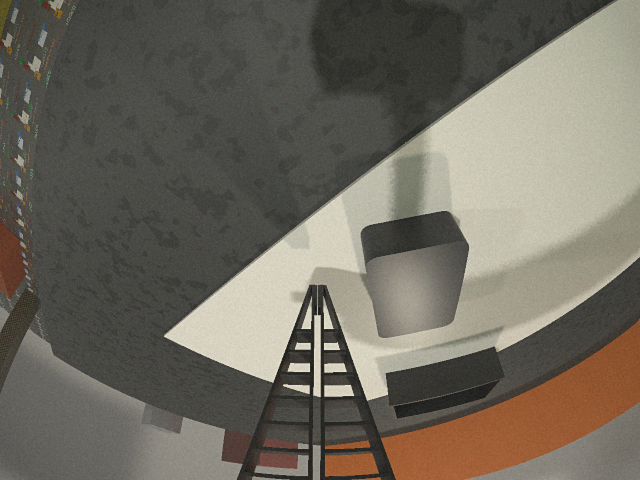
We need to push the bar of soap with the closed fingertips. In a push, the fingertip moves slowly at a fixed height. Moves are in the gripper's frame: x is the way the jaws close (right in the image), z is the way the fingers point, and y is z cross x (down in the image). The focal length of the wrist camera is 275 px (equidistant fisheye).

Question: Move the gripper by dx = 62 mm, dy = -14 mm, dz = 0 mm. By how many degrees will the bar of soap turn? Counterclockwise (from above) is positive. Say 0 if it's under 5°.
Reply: -36

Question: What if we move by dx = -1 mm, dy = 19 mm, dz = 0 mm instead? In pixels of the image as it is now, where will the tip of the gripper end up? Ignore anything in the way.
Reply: (315, 309)

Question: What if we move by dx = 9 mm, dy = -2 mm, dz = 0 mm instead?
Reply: (333, 287)

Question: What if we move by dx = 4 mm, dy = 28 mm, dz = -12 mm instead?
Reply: (323, 332)
